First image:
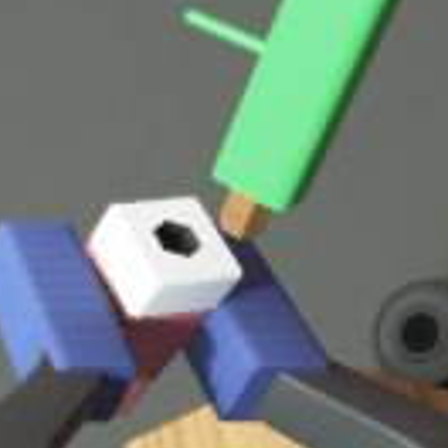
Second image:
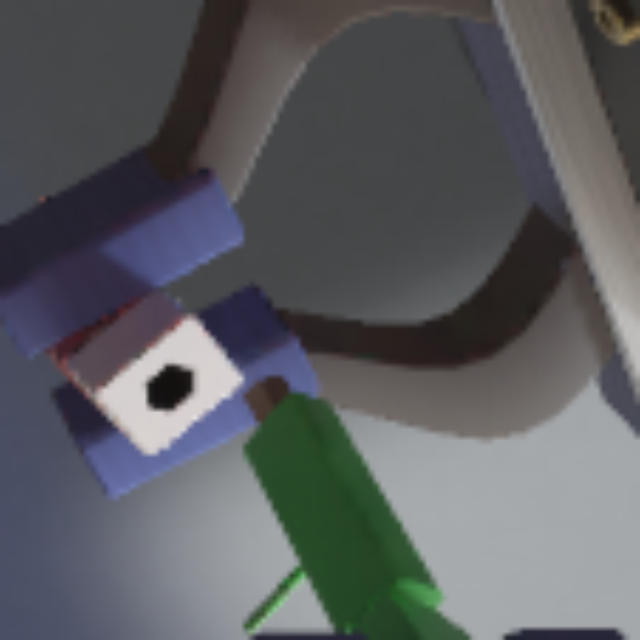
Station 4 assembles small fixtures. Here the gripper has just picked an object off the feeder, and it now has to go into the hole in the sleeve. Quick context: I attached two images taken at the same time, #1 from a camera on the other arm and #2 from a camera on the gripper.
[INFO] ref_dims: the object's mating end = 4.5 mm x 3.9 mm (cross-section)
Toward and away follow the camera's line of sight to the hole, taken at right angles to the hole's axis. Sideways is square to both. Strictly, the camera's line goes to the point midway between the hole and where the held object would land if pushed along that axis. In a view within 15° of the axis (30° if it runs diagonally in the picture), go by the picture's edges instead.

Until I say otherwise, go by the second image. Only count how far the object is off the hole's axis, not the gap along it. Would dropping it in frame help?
Yes

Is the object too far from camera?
Yes

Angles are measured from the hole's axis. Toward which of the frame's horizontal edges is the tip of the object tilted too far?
Toward the top edge

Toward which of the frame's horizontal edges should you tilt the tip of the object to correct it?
Toward the bottom edge
